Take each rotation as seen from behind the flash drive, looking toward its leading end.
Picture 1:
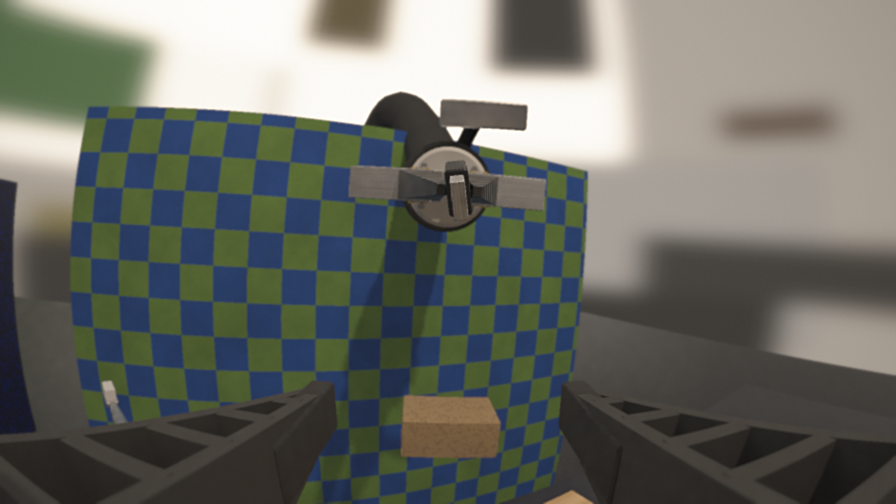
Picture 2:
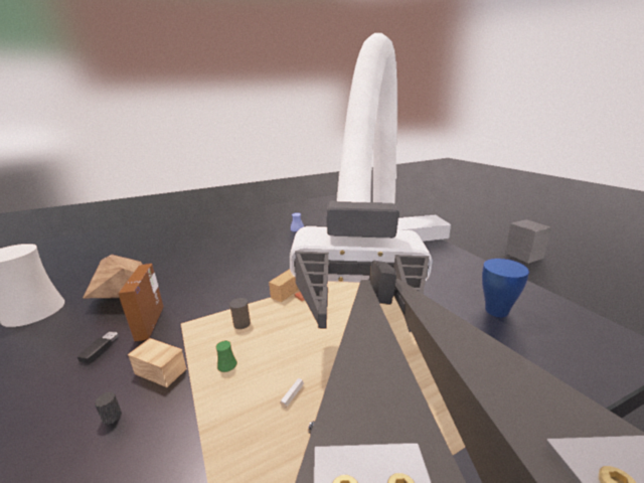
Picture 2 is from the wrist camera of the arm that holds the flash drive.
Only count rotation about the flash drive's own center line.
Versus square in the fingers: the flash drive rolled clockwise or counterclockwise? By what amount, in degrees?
11° clockwise
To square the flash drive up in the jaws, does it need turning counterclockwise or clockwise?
counterclockwise
